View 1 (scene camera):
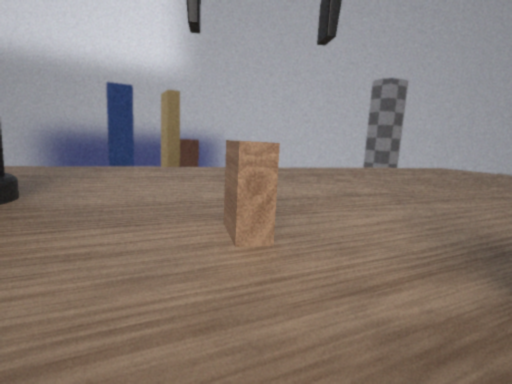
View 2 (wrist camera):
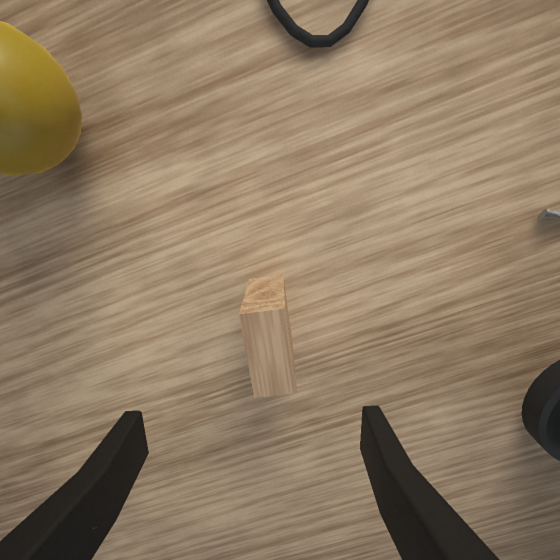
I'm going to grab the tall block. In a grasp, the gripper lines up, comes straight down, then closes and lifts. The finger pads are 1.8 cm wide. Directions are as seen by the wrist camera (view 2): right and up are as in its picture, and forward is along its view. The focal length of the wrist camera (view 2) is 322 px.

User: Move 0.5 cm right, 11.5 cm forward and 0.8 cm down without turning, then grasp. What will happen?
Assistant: A finger catches its edge, and pushes it aside.

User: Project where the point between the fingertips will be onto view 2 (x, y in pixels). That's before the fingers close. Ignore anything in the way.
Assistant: [274, 364]

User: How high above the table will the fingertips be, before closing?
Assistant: 1.4 cm
